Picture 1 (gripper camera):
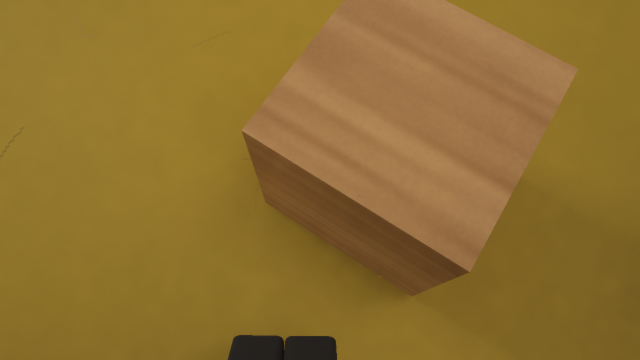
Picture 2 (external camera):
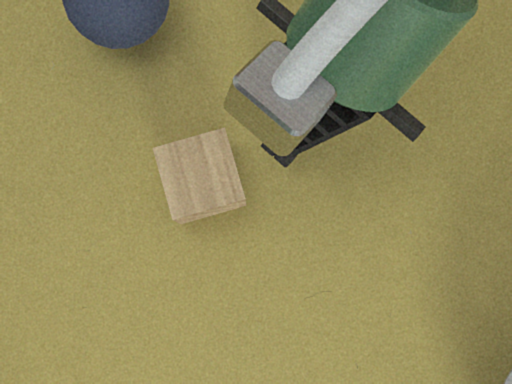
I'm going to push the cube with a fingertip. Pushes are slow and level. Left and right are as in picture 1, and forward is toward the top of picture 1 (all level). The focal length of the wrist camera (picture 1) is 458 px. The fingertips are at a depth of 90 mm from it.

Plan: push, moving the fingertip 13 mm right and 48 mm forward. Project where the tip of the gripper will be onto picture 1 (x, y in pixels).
(347, 133)

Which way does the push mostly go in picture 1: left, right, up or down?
up

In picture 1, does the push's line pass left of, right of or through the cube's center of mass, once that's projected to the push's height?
Left of it

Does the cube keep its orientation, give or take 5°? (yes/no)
no
